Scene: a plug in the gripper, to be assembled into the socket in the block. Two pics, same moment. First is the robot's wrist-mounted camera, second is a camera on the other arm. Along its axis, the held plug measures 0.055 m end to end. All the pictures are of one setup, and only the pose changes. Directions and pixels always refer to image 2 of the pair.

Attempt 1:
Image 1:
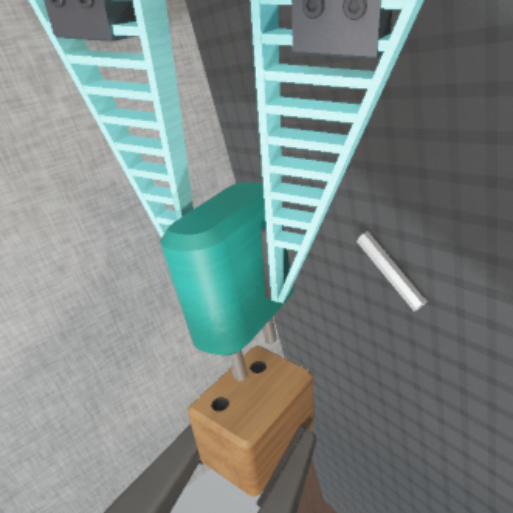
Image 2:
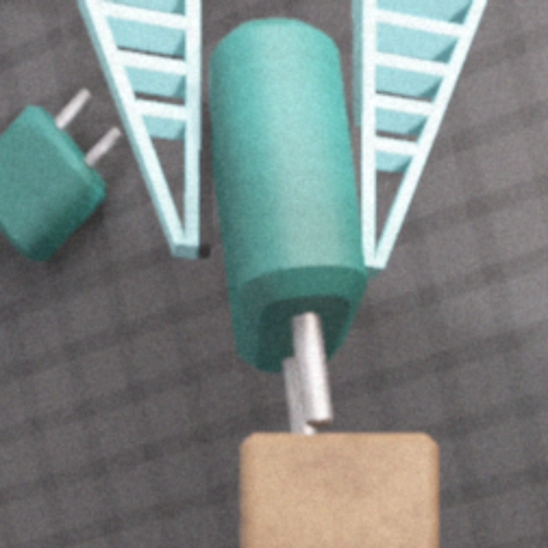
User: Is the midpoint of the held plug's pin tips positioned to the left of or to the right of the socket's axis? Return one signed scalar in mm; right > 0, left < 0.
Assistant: 0.3

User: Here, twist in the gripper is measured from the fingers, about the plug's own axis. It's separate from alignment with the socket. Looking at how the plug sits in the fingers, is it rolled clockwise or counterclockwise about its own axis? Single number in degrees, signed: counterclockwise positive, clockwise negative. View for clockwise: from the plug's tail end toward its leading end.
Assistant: -6

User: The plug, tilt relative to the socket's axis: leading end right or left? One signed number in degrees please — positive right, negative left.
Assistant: 7

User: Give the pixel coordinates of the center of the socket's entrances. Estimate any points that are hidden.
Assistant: [310, 456]

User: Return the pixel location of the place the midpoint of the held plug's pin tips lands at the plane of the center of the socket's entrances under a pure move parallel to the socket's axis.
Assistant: [312, 467]

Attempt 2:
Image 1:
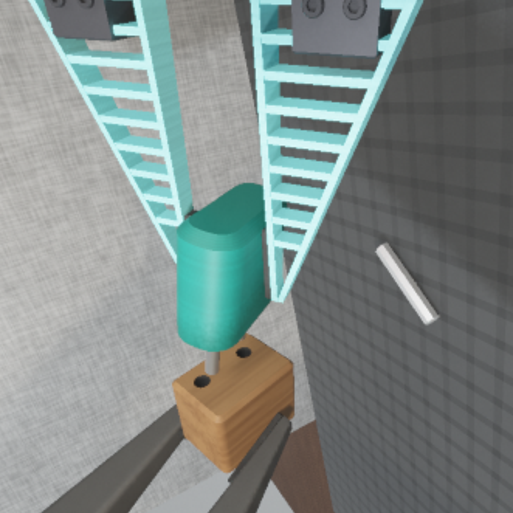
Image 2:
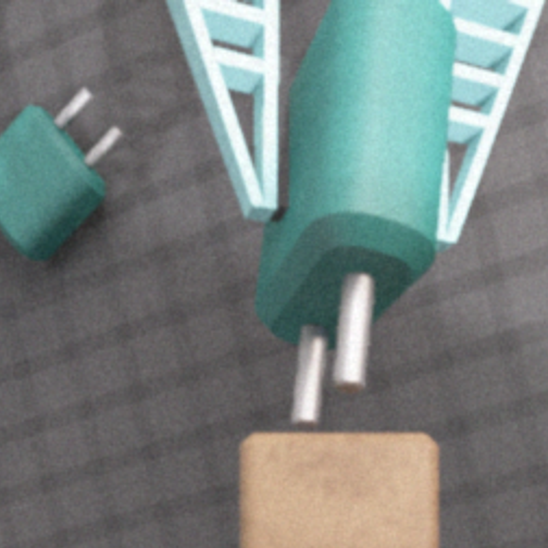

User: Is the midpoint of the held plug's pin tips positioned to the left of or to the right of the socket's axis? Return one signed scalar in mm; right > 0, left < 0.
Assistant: 2.1

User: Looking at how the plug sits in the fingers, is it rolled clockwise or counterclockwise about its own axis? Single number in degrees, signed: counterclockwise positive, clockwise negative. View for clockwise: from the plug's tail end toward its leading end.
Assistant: 0

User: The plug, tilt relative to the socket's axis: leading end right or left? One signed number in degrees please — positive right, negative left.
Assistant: -6

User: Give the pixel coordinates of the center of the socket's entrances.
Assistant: [310, 456]

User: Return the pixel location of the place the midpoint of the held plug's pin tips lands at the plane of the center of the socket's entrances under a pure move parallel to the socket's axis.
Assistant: [324, 456]
